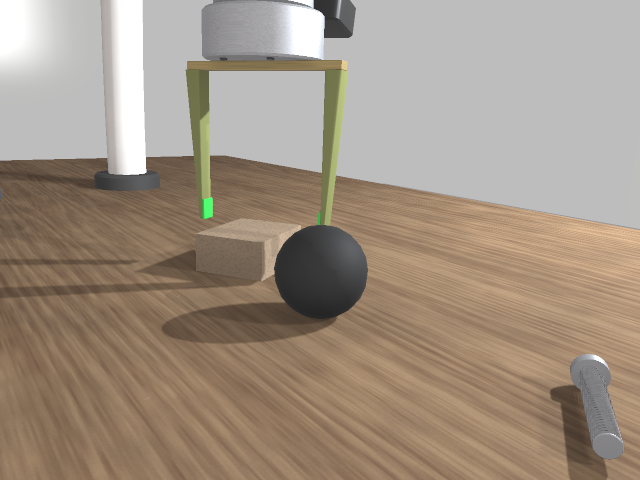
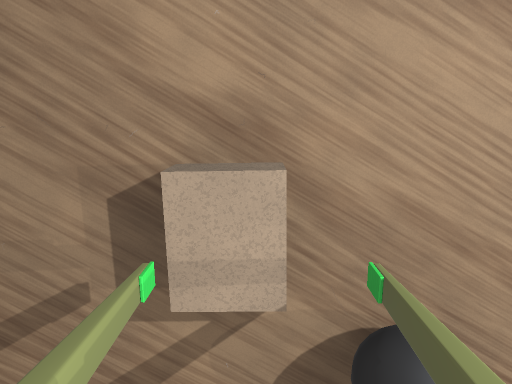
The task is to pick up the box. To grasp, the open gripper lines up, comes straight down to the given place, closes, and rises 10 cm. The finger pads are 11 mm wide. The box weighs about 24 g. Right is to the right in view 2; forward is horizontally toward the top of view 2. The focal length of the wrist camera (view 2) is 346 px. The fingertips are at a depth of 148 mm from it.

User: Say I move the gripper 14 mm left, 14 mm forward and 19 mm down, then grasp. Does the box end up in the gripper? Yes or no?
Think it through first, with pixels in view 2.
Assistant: Open fingertips: [136, 228] and [328, 228]
Their height above the table: 16 mm
Way in: clear.
The fingers overlap it by 12 mm from their tips.
Width at the pads: 53 mm
Once gripped, the pads press on it head-on.
Weight: about 24 g
Center of mass: [228, 234], 4 mm horizontally from the middle of where it's gripped
The pads can hold that.
Answer: Yes
